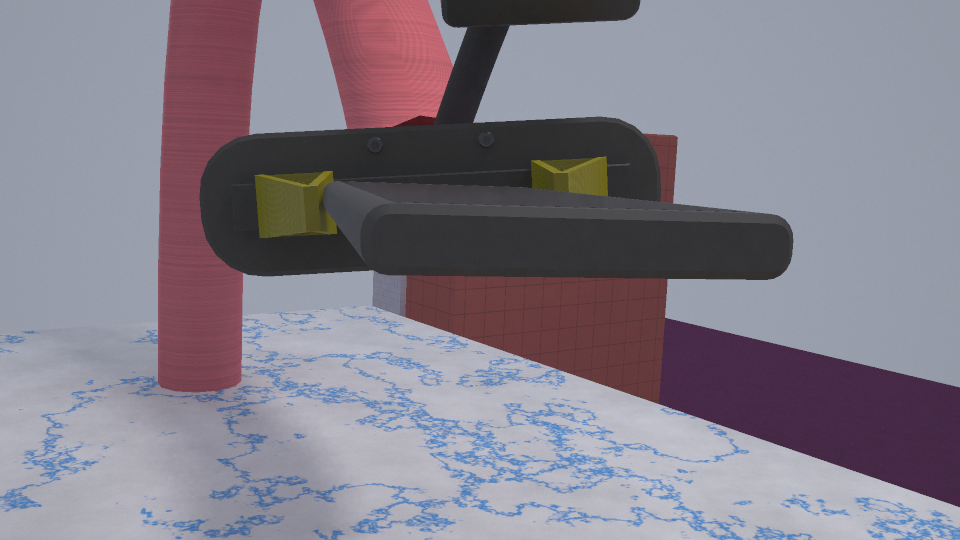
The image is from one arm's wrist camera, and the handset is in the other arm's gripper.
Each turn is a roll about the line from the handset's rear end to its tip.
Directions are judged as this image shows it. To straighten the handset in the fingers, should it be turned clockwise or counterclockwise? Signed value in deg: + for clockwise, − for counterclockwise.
-5
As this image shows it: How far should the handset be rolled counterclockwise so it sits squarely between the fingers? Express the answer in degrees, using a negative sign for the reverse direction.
+5
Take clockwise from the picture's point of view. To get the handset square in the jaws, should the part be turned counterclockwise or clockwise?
Counterclockwise
